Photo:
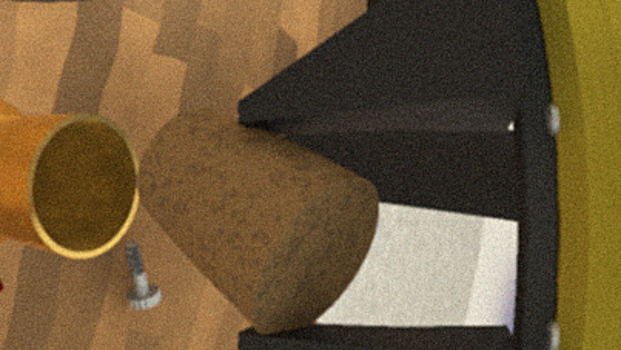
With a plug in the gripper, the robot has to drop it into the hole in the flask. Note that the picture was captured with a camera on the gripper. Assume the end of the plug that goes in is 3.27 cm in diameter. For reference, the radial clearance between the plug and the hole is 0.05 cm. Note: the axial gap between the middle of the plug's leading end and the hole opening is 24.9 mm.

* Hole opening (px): (88, 186)
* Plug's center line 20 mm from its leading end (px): (246, 207)
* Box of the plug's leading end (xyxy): [137, 107, 234, 220]
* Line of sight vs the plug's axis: 47°
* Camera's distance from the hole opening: 14.7 cm
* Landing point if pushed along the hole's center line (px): (116, 160)

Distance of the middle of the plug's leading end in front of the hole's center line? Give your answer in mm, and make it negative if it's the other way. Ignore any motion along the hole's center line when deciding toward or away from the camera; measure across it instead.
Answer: -8.7

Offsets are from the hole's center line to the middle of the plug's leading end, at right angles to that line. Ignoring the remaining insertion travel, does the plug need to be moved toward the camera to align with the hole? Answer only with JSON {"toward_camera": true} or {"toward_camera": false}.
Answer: {"toward_camera": true}

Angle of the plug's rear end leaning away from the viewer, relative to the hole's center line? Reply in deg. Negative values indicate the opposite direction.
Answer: -5

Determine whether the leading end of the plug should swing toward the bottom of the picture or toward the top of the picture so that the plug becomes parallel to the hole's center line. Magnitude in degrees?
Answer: 22° down

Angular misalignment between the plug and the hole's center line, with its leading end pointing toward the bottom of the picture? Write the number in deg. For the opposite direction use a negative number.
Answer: -22
